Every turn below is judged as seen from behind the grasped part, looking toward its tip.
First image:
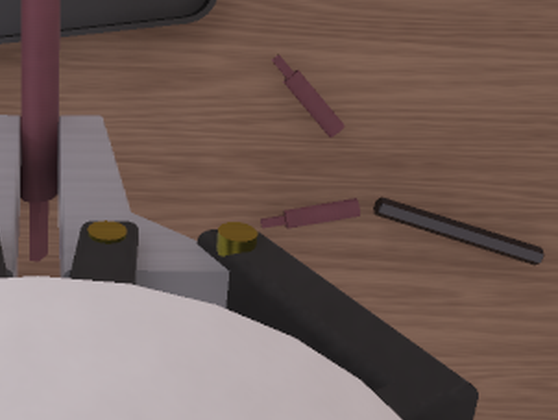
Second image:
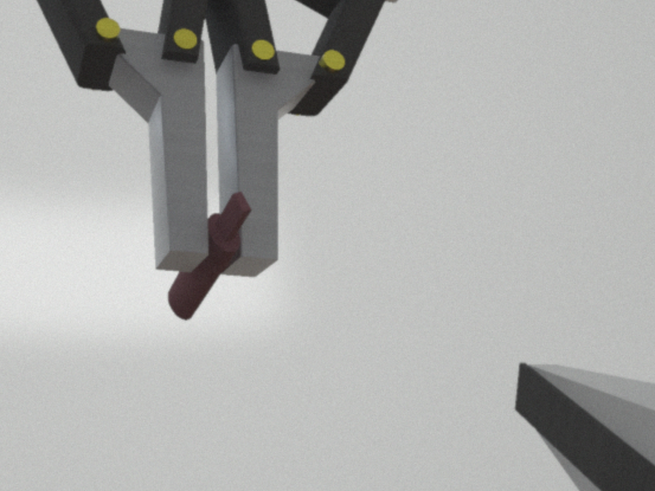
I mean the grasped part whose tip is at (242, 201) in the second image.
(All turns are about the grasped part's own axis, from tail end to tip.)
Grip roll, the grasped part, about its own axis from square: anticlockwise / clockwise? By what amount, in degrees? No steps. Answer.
clockwise, 23°
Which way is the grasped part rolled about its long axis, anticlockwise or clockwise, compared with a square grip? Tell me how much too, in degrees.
clockwise, 23°
